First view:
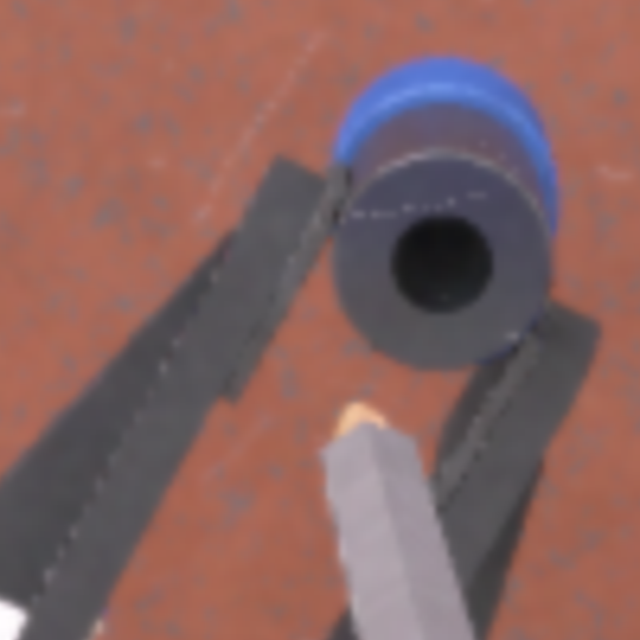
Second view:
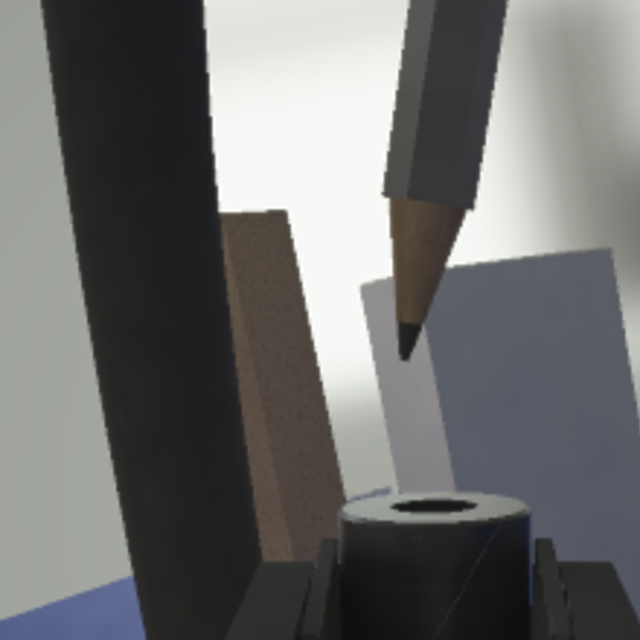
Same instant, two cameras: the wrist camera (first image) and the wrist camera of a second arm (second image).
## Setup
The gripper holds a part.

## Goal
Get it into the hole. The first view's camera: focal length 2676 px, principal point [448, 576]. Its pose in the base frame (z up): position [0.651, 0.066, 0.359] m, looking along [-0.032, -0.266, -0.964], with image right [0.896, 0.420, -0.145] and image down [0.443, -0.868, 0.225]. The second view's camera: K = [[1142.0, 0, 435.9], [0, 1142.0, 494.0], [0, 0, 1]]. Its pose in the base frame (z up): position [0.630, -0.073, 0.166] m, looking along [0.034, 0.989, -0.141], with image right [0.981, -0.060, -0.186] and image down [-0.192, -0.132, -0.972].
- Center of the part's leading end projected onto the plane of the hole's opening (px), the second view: [407, 525]
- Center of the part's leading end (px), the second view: [404, 360]
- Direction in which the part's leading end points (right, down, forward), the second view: [-0.16, 0.97, 0.20]
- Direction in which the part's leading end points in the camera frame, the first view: [-0.13, -0.43, 0.89]
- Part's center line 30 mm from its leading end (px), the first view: [397, 573]

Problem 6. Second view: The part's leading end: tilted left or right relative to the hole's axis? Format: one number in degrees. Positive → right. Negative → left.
-10

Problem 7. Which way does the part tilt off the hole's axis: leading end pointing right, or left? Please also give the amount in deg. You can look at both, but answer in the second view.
Left, 10°
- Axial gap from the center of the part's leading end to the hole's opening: 13.7 mm
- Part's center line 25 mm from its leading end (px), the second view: [452, 41]

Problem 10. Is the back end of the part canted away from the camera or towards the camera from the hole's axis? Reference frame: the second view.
Towards
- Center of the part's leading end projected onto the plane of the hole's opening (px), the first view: [359, 358]
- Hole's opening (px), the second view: [434, 506]

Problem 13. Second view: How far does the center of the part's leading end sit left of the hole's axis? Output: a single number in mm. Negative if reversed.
2.4

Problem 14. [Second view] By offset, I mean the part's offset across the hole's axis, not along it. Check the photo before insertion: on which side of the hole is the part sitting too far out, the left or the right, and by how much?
The left, 2.4 mm
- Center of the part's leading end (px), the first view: [353, 401]
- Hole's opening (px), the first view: [442, 263]

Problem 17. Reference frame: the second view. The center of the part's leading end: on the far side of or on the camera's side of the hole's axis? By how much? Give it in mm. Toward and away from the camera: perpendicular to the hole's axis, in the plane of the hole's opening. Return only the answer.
Camera's side, 9.8 mm

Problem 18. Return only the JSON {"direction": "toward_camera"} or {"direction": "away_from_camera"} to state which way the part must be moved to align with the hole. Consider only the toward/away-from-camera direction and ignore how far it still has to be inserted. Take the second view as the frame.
{"direction": "away_from_camera"}
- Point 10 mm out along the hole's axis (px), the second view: [432, 397]
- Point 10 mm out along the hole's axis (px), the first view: [441, 290]
